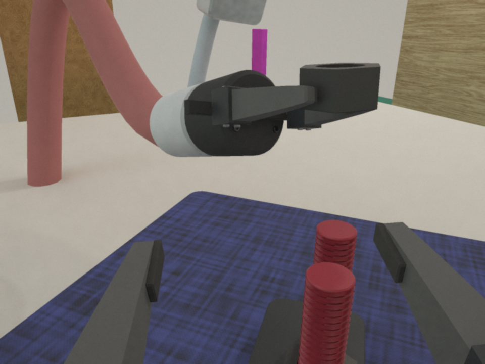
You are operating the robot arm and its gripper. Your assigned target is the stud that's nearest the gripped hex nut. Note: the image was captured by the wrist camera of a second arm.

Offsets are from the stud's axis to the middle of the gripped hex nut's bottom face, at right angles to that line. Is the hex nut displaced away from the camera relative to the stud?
Yes

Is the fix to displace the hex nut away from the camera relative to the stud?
No

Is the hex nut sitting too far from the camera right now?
Yes

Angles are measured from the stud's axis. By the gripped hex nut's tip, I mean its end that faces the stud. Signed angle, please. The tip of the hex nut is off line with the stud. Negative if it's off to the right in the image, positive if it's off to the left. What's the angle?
-3°

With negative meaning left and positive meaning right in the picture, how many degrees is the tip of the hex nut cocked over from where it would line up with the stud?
3°

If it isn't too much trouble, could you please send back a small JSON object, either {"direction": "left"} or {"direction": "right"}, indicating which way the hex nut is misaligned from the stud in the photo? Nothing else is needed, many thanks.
{"direction": "left"}

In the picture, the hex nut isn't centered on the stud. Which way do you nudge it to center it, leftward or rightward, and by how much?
Rightward, 6 mm

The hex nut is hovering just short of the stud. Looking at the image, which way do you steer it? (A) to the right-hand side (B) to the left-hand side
A
